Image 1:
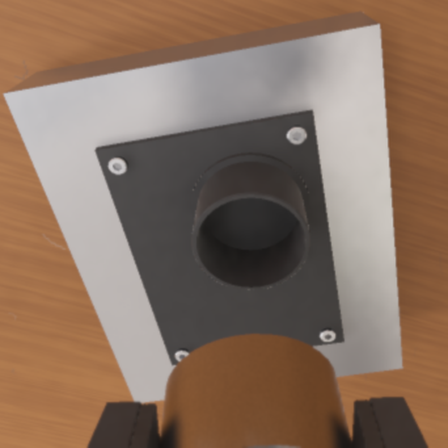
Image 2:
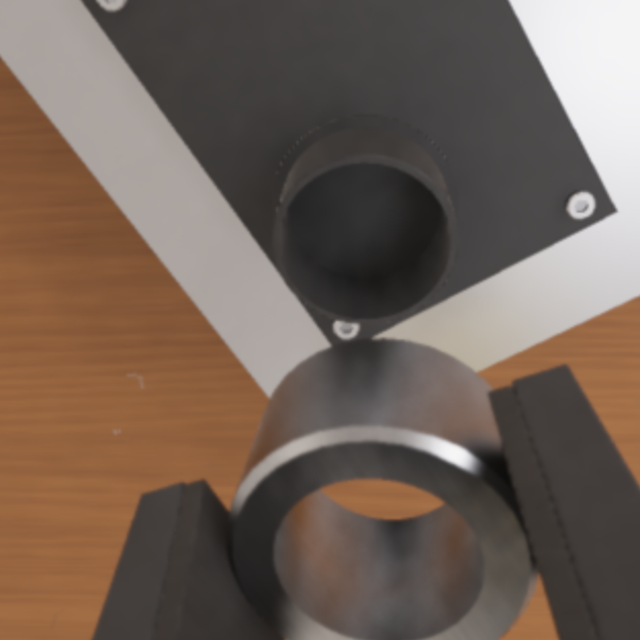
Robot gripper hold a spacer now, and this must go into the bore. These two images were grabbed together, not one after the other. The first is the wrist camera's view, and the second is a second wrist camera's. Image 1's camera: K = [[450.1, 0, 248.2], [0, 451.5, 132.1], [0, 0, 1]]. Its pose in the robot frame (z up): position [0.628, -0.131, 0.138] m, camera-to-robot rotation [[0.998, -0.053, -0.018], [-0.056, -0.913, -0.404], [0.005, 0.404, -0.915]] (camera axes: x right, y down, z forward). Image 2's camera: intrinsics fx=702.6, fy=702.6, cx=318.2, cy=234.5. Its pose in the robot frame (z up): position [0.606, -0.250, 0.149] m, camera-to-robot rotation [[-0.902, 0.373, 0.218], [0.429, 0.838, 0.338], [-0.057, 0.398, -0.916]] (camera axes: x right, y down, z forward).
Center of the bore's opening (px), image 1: (251, 244)
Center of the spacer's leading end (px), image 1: (251, 391)
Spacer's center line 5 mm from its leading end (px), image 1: (253, 422)
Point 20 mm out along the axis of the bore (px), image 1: (251, 302)
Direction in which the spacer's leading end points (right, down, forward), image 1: [-0.05, -0.48, 0.88]
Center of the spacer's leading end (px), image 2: (385, 451)
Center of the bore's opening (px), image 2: (364, 244)
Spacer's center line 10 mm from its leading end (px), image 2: (380, 515)
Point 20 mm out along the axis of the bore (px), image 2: (364, 303)
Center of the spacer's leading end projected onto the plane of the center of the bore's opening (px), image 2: (377, 270)
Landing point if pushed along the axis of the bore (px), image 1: (249, 228)

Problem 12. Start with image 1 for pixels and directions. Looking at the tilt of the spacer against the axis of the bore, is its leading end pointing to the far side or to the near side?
Near side

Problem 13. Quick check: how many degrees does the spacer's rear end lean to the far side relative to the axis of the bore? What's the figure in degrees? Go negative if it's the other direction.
5

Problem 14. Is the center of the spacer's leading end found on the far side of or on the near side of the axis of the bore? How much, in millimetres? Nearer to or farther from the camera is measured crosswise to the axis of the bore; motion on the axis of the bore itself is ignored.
Near side, 5.3 mm

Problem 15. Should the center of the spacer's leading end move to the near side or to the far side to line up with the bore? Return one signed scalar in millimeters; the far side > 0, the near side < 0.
5.3

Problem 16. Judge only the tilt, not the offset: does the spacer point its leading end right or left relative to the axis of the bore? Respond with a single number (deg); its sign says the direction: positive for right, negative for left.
-3

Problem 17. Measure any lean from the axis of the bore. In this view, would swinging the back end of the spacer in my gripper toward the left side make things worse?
No

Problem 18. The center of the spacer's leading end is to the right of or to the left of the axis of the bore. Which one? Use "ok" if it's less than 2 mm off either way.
ok

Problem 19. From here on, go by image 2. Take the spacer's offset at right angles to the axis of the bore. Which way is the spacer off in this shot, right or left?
It's off to the right.

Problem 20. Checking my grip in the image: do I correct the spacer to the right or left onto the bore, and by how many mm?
Left, 2.0 mm
